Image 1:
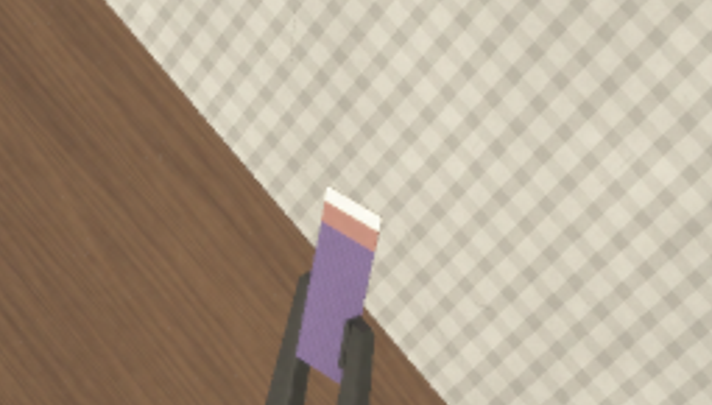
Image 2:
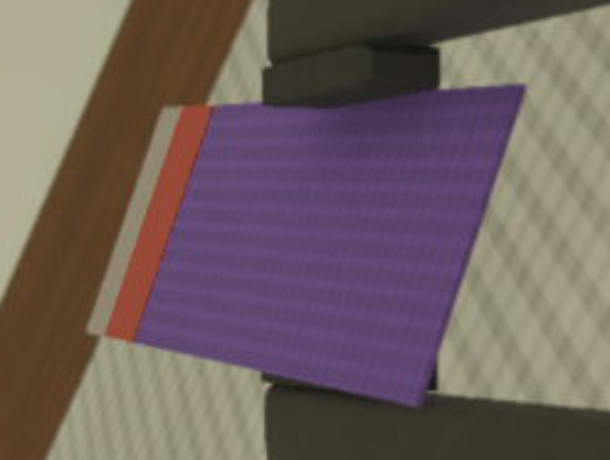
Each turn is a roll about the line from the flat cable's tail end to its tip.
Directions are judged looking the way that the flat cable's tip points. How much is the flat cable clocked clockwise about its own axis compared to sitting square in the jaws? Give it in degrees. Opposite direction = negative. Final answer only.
+19
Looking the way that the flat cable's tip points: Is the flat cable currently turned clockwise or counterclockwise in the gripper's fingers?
Clockwise
